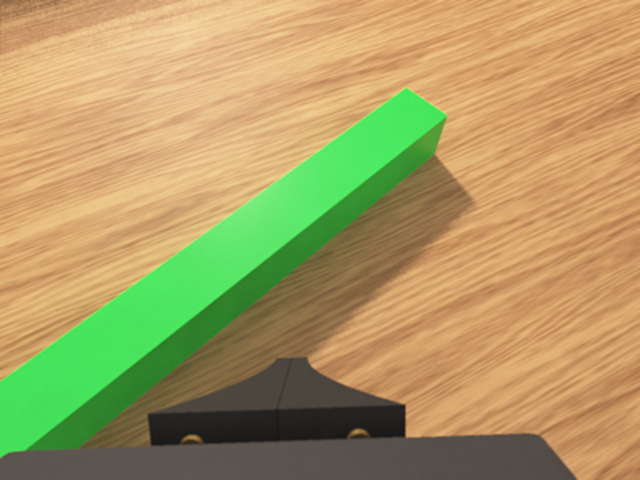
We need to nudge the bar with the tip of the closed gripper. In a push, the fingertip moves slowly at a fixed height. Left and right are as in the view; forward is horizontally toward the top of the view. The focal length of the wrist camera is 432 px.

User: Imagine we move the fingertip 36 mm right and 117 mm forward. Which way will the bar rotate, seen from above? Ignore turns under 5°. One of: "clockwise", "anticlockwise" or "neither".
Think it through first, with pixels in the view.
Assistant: The push goes from [292, 366] to [377, 113].
In the view, it goes mostly up.
The center of mass is at [252, 252]. Projected to the push's height, it's at [251, 248].
The push's line passes right of the center of mass.
Pushing up, right of the center of mass, turns it counterclockwise.
Answer: anticlockwise

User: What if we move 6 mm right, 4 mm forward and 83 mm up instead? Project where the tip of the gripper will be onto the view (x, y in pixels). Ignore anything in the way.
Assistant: [295, 231]

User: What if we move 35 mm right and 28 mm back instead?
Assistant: [405, 458]
